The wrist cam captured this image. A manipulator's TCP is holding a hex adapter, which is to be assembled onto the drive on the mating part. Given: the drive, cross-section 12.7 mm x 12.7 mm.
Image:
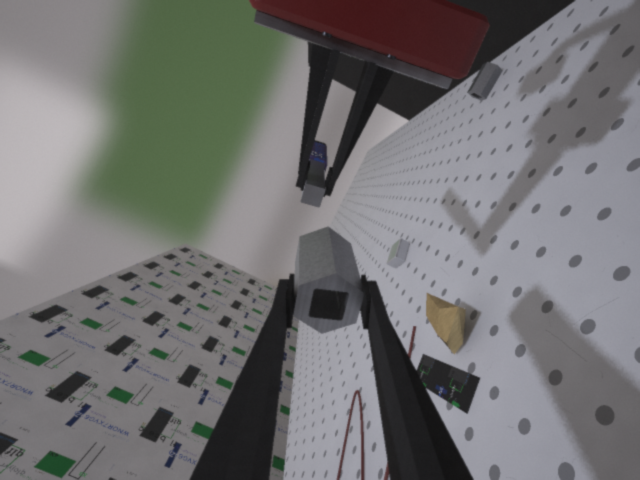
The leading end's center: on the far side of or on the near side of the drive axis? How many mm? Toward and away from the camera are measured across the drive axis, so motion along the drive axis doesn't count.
Far side, 6 mm
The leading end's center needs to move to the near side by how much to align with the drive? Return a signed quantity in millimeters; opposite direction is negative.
6
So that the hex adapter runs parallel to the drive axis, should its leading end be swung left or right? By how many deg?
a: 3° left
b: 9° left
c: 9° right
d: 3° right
d
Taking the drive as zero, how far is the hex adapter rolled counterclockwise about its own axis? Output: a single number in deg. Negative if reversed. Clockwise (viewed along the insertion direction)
7
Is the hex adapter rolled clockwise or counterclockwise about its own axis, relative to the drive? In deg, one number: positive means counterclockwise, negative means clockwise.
7
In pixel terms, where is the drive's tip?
[312, 195]
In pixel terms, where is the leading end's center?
[322, 252]
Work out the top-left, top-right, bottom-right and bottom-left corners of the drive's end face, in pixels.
[305, 183], [325, 189], [319, 207], [300, 202]
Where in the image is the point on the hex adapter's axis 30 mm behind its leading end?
[326, 289]
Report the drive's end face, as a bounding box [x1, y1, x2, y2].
[300, 183, 325, 207]
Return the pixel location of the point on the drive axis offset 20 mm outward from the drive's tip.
[312, 207]
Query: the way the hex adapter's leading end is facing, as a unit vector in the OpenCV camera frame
[-0.04, -0.46, 0.89]
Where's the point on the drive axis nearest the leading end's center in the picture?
[309, 240]
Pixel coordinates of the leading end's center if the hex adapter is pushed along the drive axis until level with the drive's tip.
[322, 205]
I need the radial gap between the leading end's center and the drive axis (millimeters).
9 mm
